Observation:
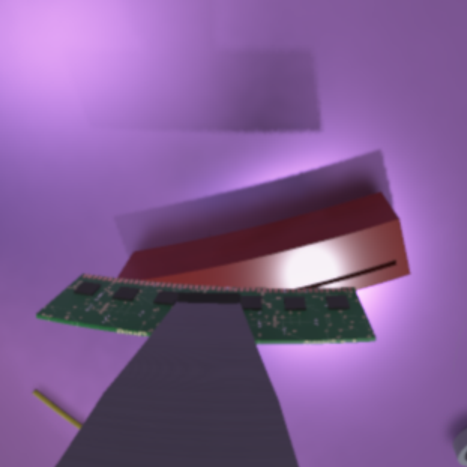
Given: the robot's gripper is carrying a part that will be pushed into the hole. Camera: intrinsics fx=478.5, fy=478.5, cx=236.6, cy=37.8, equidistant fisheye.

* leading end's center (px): [214, 287]
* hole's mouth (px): [284, 293]
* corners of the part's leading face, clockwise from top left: [89, 274], [347, 286], [347, 290], [89, 277]
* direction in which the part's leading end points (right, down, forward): [0.07, 0.12, 0.99]
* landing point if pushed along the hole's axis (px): [223, 247]
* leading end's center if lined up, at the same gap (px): [286, 338]
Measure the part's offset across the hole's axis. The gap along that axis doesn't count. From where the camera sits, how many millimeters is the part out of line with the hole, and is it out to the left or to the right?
27 mm, to the left
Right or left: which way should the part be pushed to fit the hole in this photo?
It should be pushed to the right.
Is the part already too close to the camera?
Yes
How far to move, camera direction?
21 mm away from the camera.
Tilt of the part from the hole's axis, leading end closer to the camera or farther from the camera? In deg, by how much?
farther, 8°
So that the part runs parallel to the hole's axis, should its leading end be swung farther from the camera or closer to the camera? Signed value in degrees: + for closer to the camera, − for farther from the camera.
8
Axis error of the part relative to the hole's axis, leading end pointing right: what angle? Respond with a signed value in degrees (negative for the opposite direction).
1
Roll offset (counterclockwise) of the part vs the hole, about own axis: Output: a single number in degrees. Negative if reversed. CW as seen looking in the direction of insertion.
-16
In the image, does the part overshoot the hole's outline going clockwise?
Yes.
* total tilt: 8°
